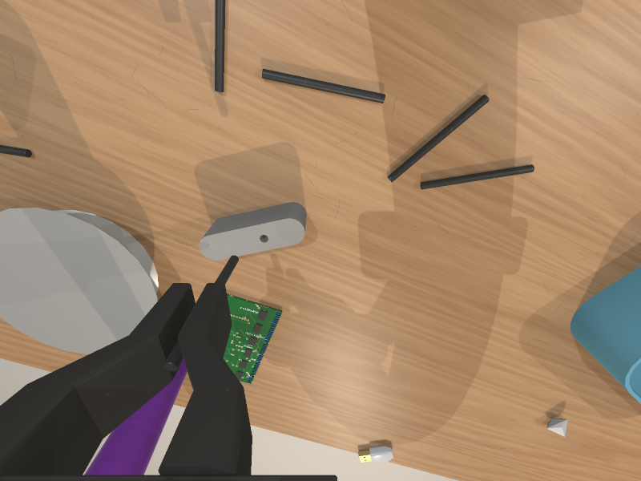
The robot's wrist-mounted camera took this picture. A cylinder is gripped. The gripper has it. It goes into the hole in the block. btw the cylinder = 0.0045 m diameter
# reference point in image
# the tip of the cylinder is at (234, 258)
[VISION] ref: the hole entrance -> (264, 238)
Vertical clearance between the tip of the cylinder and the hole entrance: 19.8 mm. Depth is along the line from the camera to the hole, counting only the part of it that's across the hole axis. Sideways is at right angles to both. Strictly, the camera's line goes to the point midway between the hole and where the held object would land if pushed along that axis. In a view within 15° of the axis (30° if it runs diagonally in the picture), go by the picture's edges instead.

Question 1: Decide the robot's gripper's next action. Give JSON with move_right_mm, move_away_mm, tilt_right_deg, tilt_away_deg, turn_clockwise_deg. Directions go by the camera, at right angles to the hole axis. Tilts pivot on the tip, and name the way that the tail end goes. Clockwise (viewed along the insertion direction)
{"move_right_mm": 10.1, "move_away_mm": -6.0, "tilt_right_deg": 3, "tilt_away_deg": -5, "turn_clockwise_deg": 0}
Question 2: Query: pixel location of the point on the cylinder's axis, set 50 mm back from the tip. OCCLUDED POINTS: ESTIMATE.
(189, 335)
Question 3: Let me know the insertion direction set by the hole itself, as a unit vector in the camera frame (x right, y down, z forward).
[0.00, -0.46, 0.89]
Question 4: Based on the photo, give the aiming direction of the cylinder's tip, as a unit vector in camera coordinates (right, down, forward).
[0.09, -0.51, 0.86]
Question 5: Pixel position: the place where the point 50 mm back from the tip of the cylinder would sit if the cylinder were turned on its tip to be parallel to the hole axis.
(199, 330)
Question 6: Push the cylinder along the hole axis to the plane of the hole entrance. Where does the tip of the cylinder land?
(243, 240)
